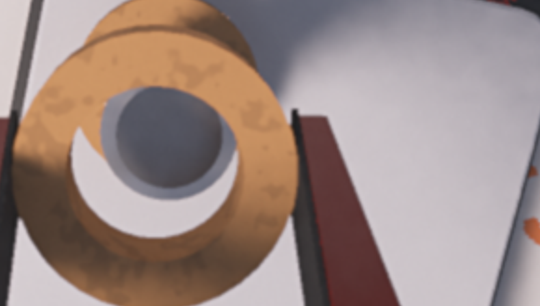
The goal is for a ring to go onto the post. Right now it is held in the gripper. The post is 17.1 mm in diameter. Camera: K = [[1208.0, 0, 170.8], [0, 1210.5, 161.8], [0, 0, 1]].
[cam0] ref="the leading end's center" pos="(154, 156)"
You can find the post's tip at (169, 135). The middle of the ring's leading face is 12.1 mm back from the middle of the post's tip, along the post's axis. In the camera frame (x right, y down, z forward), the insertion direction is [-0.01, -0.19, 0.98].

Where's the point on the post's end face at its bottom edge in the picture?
(169, 188)
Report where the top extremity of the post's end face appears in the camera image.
(169, 82)
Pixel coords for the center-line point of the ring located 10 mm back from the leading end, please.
(155, 174)
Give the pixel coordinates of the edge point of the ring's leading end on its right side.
(286, 156)
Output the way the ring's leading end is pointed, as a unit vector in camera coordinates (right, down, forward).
[-0.01, -0.19, 0.98]
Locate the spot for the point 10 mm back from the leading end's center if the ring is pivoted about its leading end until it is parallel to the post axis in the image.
(155, 174)
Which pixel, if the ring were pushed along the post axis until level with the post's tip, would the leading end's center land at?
(154, 138)
